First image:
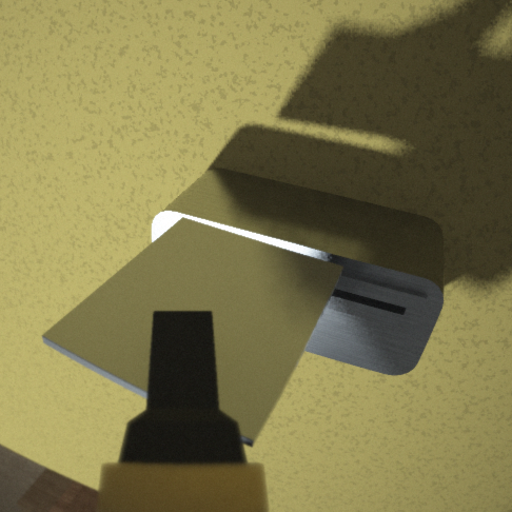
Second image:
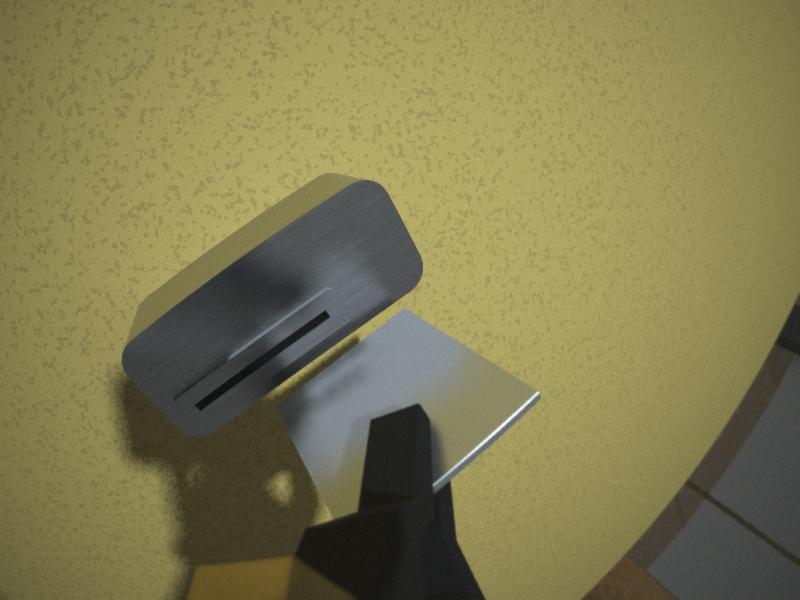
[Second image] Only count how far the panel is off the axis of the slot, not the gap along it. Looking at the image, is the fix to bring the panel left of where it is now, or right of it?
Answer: The fix is to bring it left.
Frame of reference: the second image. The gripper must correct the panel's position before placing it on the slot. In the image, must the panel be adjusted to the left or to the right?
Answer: To the left
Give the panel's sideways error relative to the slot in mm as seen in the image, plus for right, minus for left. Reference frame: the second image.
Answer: +25.7 mm
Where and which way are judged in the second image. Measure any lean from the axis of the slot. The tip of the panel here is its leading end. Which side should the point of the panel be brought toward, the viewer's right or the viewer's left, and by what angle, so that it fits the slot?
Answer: The viewer's right, 4°
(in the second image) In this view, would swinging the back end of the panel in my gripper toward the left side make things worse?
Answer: No
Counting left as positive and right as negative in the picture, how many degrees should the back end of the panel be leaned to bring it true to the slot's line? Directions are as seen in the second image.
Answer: 4°
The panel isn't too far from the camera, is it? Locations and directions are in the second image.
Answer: Yes, it is.
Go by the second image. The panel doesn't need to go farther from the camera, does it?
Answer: No, it doesn't.
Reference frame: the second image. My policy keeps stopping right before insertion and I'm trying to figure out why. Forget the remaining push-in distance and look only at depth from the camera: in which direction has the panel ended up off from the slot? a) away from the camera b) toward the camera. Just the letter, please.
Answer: a
